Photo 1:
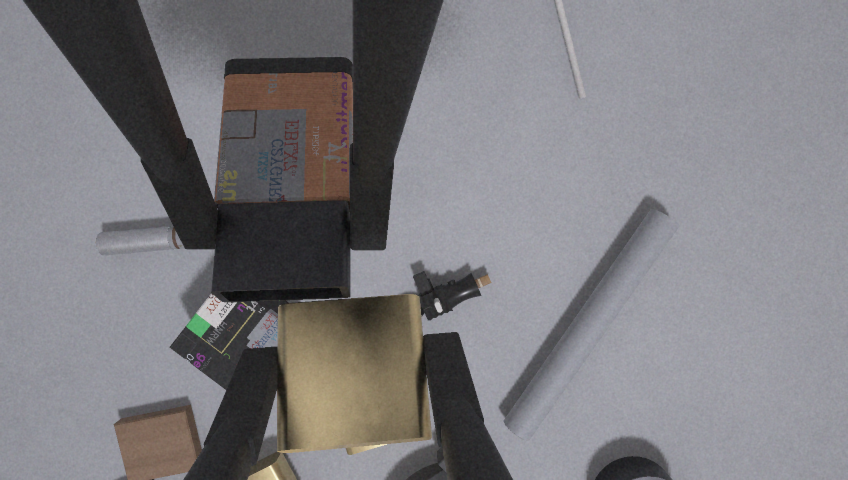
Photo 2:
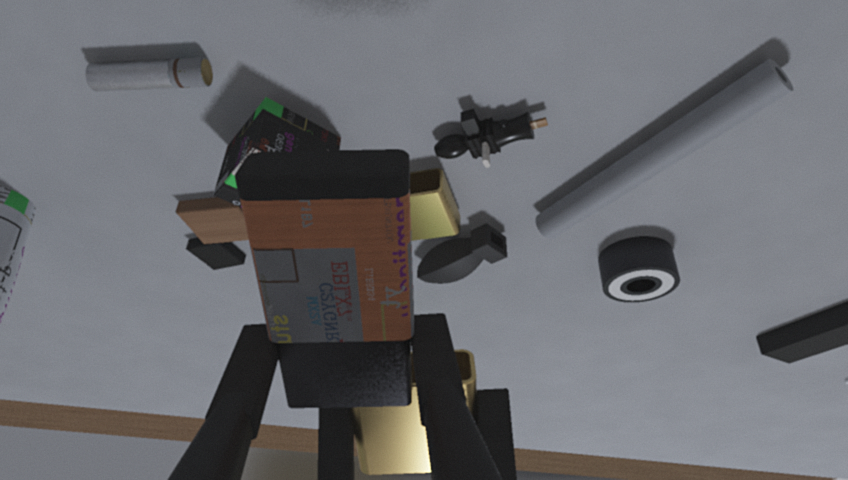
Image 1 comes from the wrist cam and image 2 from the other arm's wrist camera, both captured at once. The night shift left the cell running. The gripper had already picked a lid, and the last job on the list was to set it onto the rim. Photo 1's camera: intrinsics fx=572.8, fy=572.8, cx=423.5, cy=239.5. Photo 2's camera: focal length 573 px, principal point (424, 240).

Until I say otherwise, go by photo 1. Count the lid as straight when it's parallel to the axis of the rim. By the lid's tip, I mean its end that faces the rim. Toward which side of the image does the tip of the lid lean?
Left
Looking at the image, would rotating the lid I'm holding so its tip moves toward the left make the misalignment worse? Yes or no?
Yes
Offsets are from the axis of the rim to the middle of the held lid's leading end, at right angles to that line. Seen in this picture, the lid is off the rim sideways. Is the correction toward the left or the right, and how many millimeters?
Toward the left, 16.8 mm
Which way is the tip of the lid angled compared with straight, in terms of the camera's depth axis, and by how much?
Away from the camera, 2°
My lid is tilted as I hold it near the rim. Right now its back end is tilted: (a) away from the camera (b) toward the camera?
b
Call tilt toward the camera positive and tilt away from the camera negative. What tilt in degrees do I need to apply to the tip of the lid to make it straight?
+2°
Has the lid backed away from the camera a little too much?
Yes
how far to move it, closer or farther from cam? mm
closer, 7.3 mm
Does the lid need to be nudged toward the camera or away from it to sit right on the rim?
Toward it
